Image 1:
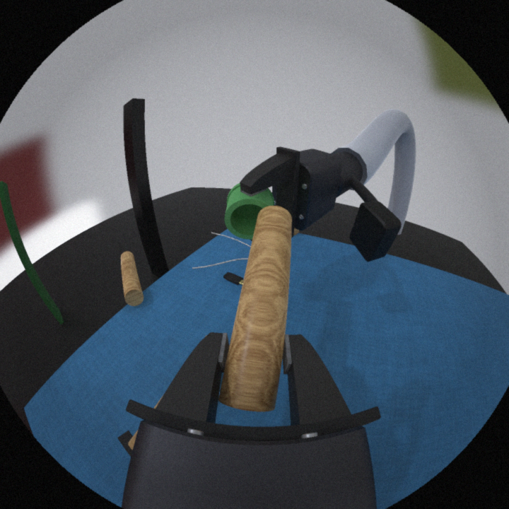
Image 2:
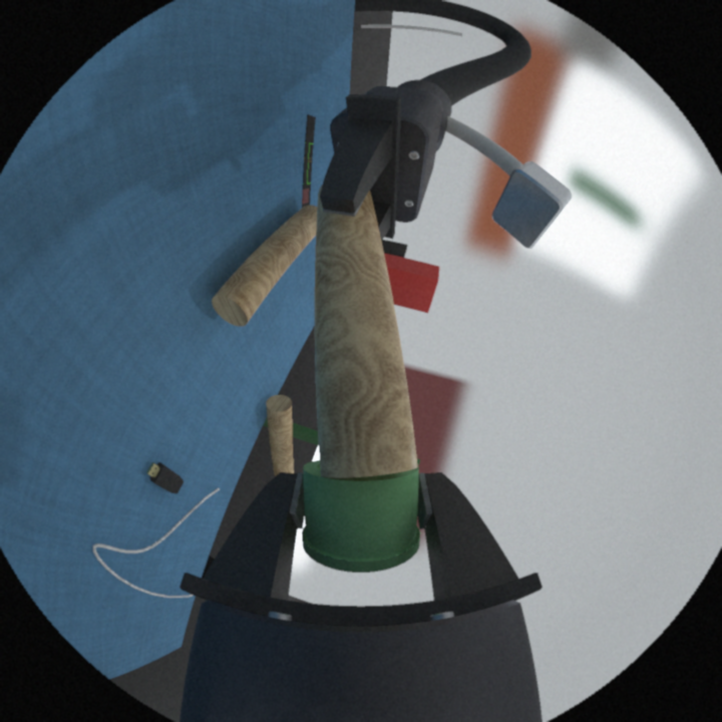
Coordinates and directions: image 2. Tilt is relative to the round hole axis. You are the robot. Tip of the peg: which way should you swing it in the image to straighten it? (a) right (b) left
b

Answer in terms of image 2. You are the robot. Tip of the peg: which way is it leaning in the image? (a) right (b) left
a

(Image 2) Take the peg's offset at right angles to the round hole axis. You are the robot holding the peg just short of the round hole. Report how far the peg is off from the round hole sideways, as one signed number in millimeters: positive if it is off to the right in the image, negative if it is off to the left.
+3 mm

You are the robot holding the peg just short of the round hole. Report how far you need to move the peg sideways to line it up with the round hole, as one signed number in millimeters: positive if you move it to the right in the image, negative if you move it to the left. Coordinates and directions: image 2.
-3 mm

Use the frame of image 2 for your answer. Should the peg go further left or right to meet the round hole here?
left

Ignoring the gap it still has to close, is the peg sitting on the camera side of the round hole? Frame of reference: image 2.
Yes

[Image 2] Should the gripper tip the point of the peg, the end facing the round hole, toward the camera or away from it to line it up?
Away from it
